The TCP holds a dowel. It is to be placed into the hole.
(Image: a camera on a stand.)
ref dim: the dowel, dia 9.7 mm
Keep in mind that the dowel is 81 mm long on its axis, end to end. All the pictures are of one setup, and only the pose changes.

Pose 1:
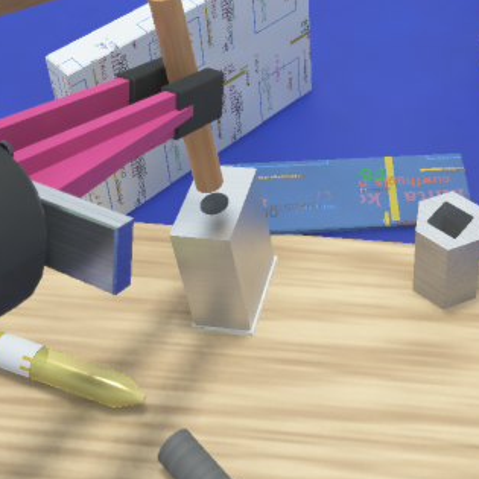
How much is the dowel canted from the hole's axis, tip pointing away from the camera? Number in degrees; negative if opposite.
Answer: 0

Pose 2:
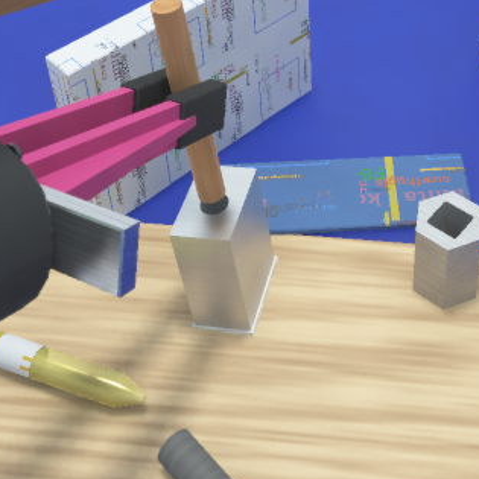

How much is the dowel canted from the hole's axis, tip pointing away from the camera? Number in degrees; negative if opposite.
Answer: 0

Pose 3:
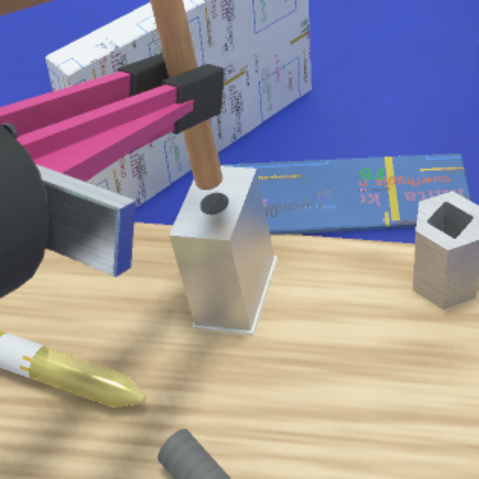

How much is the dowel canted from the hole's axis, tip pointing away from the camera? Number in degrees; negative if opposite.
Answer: 0

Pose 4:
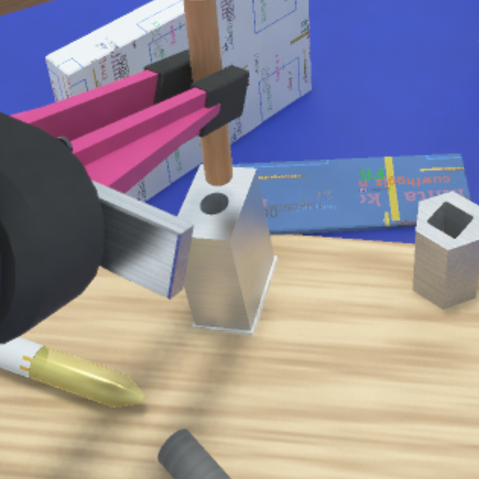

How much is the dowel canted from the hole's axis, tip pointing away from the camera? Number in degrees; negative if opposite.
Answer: +4

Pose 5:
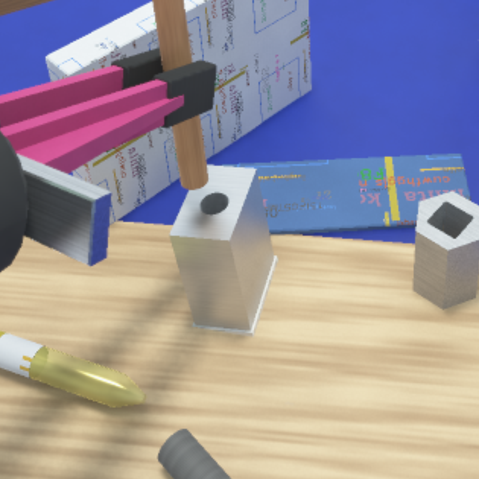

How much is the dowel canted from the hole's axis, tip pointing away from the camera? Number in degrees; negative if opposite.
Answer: -4
